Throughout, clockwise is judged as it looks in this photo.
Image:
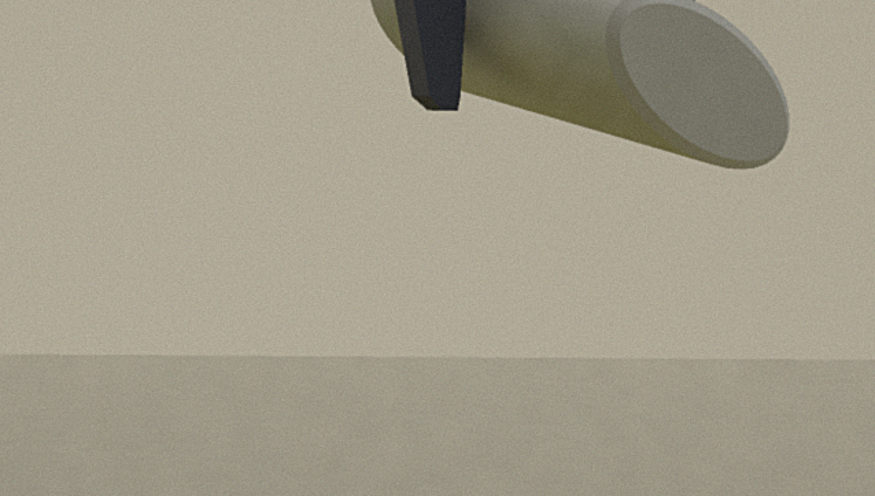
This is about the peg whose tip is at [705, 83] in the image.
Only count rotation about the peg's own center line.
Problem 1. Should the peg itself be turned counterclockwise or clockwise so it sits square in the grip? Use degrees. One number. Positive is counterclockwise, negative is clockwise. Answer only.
30

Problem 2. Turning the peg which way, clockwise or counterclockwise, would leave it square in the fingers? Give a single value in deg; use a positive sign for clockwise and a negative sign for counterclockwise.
-30
